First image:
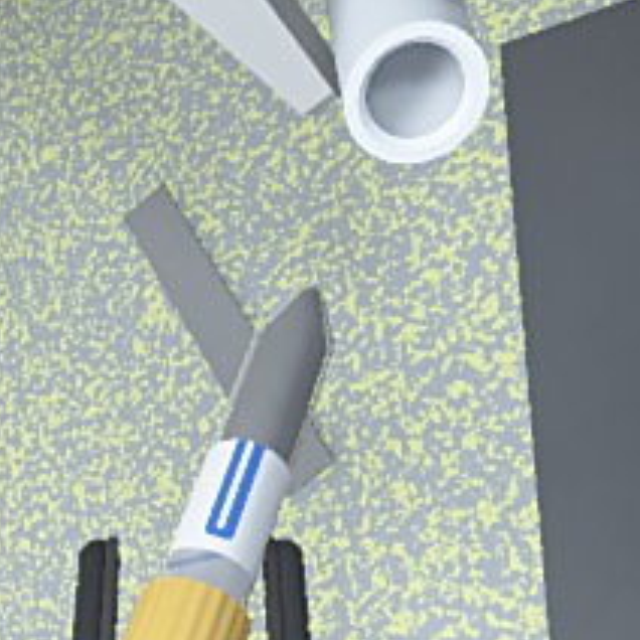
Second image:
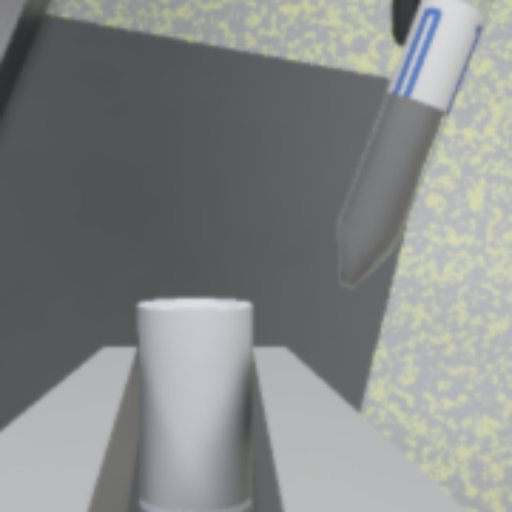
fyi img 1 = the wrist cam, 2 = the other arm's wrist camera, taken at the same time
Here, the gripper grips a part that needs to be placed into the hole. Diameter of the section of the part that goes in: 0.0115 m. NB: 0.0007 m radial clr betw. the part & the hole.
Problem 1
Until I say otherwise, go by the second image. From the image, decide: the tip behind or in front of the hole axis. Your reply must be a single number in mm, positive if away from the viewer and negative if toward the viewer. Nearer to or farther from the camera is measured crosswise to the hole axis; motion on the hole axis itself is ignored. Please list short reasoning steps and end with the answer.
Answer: The second image: tip at (346, 286), hole at (195, 304)
The first image: tip at (313, 290), hole at (416, 96)
Let g be the gap along the axis, d the offset away from the second image's camera, and s the offset to the right in the second image
s ≈ 26.1 mm
In the second image it looks 3.1 mm out along the axis: 0.99 g + 0.1 d - 0.01 s = 3.1
In the first image it looks 20.2 mm out along the axis: 0.47 g + 0.86 d + 0.21 s = 20.2
Solving: g = 1.8 mm, d = 16.2 mm
Answer: 16.2
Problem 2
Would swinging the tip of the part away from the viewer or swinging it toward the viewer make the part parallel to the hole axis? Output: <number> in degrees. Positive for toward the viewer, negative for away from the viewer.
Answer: 4
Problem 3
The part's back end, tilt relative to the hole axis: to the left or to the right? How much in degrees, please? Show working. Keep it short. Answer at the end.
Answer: Tip at (346, 286)
50 mm back along its center line: (451, 18)
If it were straight, that would be at (350, 5)
The difference has a component of 99.0 px to the right
At about 5.8 px/mm, that's 99.0 / 5.8 = 17.1 mm
Its back end leans asin(17.1 / 50) = 20° that way, so its tip points to the left
Answer: 20 degrees right
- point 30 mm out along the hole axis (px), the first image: (451, 224)
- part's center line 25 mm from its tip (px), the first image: (267, 415)
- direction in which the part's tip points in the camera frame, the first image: [0.30, -0.82, 0.48]
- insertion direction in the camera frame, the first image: [-0.02, -0.77, 0.64]
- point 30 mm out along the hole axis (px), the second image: (195, 121)
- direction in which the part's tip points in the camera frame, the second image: [-0.34, 0.93, 0.16]
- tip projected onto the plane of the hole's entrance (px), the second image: (346, 296)
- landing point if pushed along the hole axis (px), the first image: (312, 283)
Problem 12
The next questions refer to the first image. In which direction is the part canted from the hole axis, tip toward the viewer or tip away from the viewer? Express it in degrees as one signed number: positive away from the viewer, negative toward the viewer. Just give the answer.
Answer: -4
